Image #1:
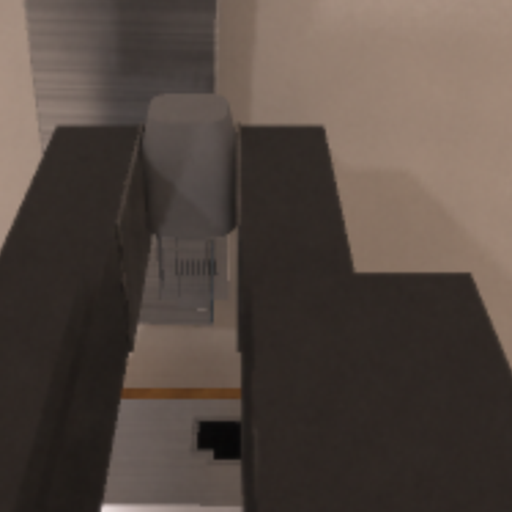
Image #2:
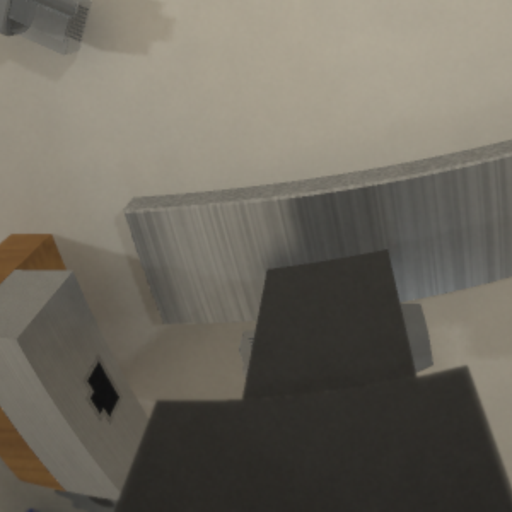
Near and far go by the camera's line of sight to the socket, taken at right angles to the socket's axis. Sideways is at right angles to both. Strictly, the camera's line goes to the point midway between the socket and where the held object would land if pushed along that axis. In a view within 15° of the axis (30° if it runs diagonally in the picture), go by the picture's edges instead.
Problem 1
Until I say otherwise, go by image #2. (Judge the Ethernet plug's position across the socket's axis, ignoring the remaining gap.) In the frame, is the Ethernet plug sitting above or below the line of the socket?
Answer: Above
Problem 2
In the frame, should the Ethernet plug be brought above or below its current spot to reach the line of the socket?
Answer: Below
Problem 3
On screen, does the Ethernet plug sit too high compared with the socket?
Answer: Yes
